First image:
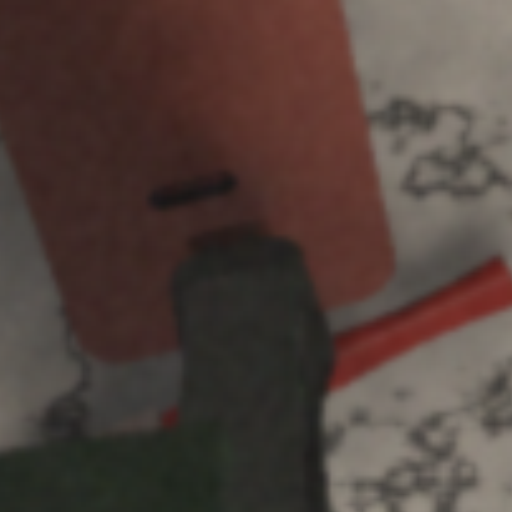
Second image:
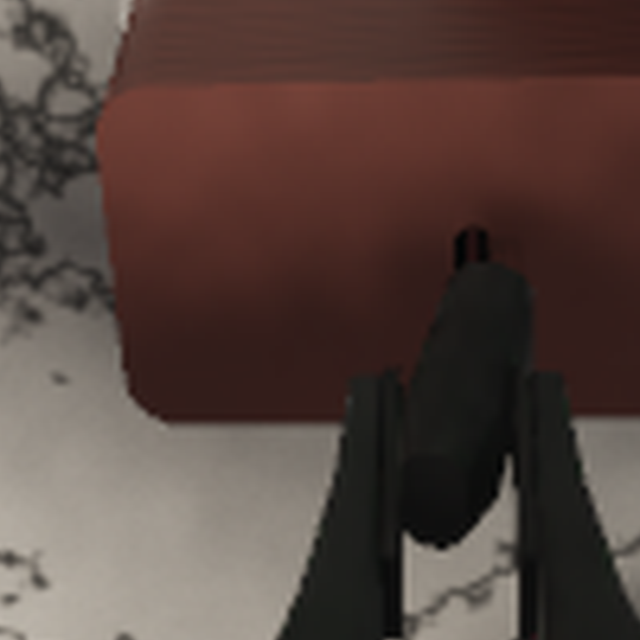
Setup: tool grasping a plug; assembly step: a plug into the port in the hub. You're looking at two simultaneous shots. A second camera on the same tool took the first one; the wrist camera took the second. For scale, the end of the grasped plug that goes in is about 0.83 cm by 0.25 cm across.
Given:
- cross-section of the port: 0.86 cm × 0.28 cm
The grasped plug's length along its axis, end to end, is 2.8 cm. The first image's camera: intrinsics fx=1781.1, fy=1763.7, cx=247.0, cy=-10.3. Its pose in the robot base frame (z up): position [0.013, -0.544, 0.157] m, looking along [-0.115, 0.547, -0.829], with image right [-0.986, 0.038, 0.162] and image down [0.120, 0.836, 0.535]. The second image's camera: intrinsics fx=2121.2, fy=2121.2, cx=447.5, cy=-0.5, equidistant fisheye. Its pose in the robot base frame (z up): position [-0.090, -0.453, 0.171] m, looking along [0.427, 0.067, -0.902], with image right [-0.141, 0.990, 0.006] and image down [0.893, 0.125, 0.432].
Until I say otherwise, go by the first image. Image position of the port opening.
(192, 191)

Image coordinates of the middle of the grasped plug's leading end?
(227, 236)

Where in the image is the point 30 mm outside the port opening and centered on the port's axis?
(244, 426)

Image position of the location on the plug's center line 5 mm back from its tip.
(234, 263)

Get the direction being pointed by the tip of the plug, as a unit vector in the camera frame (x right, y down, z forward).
[-0.13, -0.35, 0.93]

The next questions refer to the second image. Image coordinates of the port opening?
(473, 272)

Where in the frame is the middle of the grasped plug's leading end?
(508, 279)

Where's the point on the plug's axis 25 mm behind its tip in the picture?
(443, 471)

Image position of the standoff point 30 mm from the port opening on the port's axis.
(480, 510)

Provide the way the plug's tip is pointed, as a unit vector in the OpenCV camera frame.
[0.20, -0.41, 0.89]

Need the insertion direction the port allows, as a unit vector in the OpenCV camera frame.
[-0.01, -0.43, 0.90]

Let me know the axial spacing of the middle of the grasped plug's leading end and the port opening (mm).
4 mm

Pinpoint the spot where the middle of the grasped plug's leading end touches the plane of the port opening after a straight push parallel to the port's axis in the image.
(506, 249)

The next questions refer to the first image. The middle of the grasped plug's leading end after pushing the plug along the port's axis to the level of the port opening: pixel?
(220, 206)

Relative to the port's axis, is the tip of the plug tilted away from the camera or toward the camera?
away

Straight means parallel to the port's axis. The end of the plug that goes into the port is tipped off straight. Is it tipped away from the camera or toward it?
away

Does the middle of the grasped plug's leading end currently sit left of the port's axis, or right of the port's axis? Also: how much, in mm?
right, 2 mm

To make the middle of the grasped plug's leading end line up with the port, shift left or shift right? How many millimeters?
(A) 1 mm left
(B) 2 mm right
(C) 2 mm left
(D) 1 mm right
C

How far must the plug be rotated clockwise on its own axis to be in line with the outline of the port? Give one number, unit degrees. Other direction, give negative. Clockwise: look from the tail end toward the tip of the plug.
0

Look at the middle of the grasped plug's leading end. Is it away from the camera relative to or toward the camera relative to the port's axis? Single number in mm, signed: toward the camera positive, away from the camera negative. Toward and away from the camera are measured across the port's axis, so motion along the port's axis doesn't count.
-3

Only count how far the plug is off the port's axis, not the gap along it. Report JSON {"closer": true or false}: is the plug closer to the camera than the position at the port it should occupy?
{"closer": false}

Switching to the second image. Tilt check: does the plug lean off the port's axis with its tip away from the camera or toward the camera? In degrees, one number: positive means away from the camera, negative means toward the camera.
1
